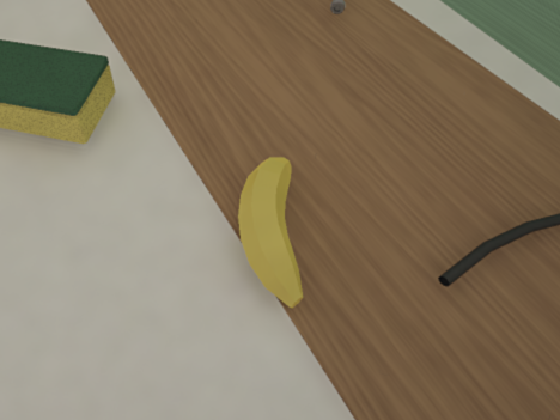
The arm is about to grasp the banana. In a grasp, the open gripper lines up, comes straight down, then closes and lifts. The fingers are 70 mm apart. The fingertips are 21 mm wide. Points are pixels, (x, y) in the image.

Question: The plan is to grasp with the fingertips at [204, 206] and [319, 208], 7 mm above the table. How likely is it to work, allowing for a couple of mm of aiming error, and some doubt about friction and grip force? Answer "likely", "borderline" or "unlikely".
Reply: likely
